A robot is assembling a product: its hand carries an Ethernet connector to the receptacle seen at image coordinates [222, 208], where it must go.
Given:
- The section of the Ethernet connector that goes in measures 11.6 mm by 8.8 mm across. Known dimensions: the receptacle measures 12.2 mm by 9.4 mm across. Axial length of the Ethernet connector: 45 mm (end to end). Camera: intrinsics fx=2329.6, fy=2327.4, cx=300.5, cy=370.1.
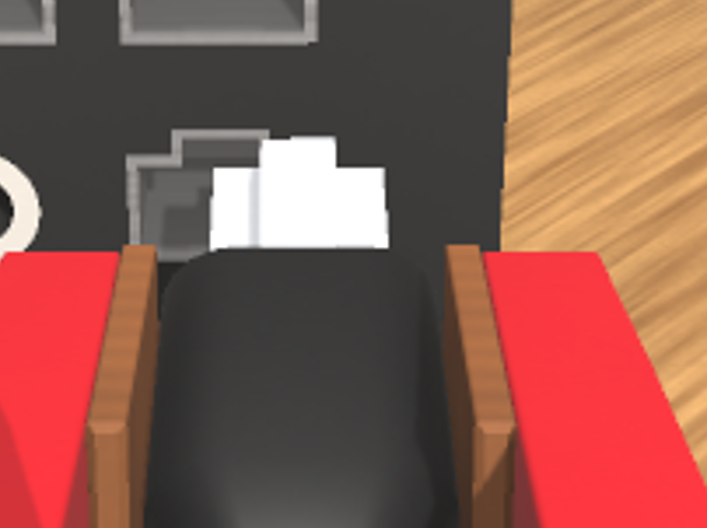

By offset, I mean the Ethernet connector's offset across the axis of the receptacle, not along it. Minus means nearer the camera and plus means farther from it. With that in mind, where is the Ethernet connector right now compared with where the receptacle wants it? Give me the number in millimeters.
-4.5 mm
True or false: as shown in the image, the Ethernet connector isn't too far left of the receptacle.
True
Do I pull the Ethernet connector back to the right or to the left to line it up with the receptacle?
left
